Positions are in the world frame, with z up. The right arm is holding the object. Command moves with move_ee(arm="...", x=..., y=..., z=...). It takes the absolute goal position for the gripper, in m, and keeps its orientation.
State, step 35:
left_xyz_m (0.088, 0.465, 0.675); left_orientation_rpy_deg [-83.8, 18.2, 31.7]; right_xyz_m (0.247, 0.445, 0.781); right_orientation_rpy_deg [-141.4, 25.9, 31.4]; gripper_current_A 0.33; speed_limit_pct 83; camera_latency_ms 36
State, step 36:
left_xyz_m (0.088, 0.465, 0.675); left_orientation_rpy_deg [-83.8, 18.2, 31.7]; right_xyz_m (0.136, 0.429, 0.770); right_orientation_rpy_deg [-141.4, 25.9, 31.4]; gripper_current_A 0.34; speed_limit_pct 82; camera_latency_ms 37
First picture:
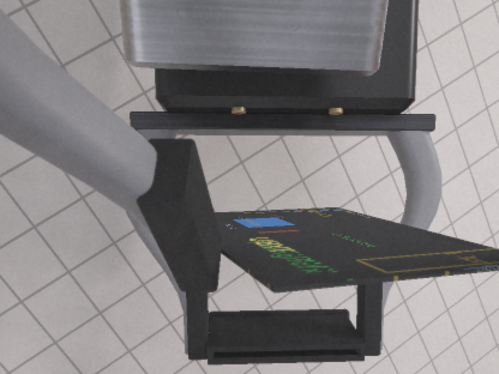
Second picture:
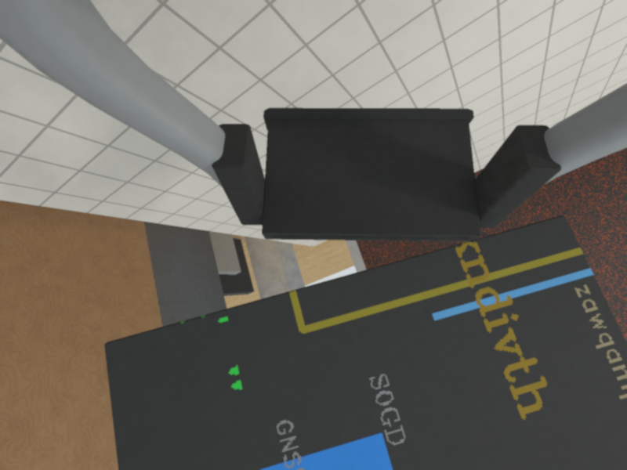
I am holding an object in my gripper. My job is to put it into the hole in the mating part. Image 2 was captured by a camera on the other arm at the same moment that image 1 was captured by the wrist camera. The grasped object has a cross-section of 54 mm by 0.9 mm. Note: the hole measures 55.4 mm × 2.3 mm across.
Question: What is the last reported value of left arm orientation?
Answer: [-83.8, 18.2, 31.7]
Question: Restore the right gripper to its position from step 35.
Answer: move_ee(arm="right", x=0.247, y=0.445, z=0.781)
